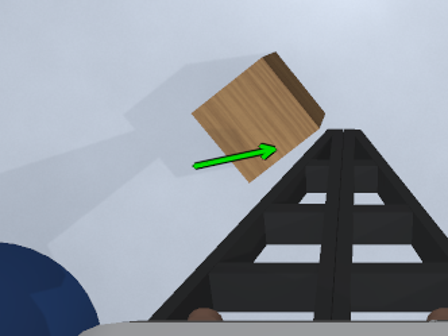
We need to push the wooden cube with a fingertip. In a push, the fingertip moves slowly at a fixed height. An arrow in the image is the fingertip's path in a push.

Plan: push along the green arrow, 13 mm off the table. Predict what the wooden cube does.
It slides, and turns counterclockwise by about 40° (seen from above).

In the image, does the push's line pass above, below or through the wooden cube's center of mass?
Below it

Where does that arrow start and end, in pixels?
From (195, 166) to (273, 149)
